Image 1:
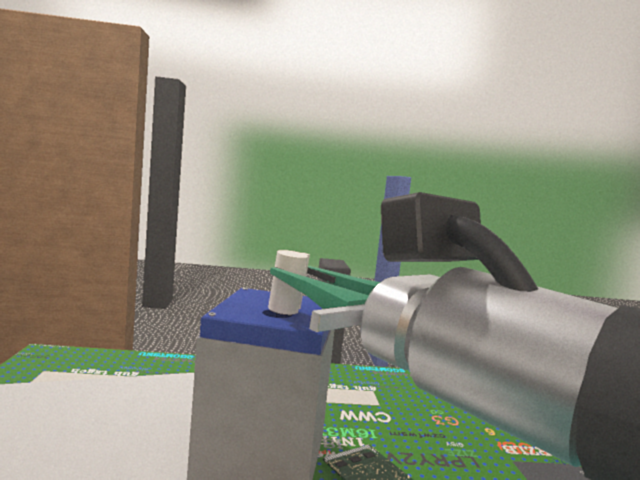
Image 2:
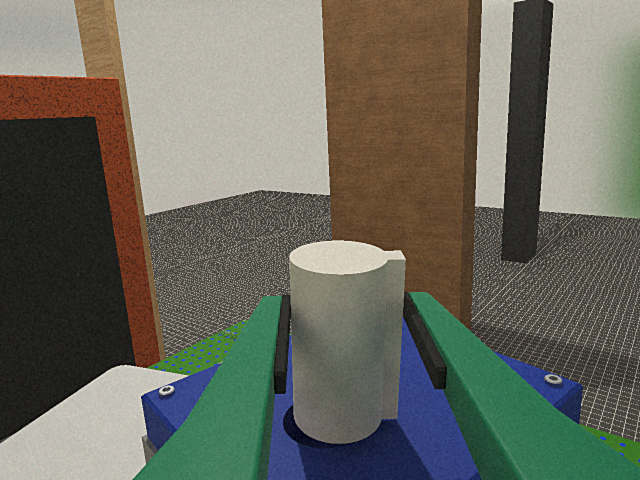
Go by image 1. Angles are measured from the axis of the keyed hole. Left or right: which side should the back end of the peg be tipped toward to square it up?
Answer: Left

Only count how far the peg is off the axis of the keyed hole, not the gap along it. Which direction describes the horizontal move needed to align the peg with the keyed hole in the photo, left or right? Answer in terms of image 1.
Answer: Left
